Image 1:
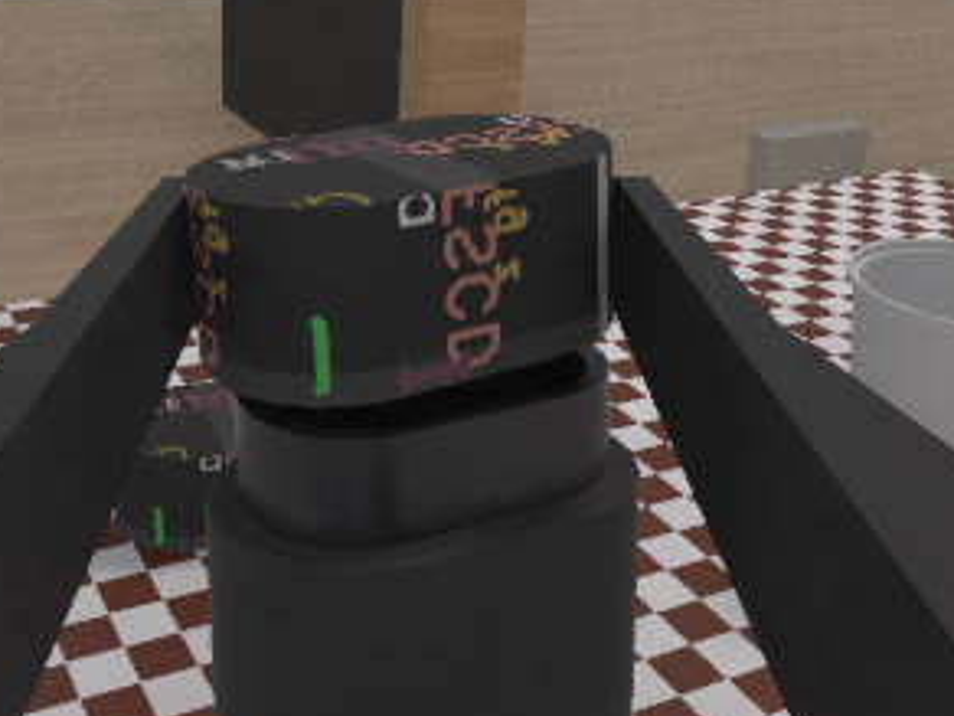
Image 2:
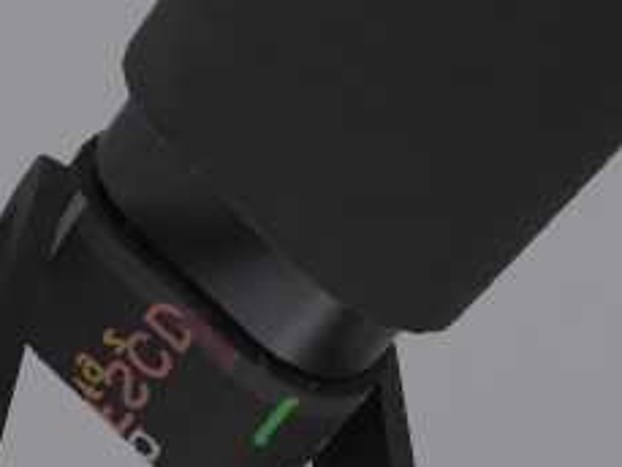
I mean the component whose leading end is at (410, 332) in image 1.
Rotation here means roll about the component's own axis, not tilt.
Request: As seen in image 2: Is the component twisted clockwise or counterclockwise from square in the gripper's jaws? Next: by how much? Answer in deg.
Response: clockwise, 29°

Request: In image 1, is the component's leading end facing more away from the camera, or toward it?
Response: away

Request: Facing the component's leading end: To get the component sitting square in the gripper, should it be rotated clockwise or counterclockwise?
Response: counterclockwise
